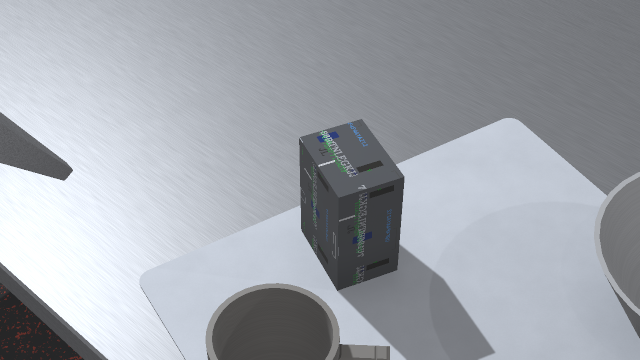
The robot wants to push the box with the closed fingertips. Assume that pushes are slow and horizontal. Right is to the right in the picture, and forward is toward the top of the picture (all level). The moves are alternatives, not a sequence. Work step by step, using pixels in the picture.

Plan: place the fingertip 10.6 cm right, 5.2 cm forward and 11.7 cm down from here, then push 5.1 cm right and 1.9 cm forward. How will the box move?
Center of mass: [349, 205]
Path: [259, 242] to [331, 223]
Looking along the push, its line passes 2.2 cm left of the center of mass.
Pushing on the left turns it clockwise.
Answer: It slides, and turns clockwise by about 25° (seen from above).

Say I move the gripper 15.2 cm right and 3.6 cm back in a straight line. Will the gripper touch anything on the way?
Path of the gripper's tip: [67, 172] to [325, 216]
Height above the table: 12.4 cm to 12.4 cm
Nothing is in the way.
Answer: No

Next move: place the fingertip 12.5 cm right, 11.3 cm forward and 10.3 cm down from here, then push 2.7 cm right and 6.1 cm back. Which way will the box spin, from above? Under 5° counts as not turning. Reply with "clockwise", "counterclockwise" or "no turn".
Center of mass: [349, 205]
Path: [287, 169] to [324, 228]
Looking along the push, its line passes 1.5 cm right of the center of mass.
Pushing on the right turns it counterclockwise.
Answer: counterclockwise
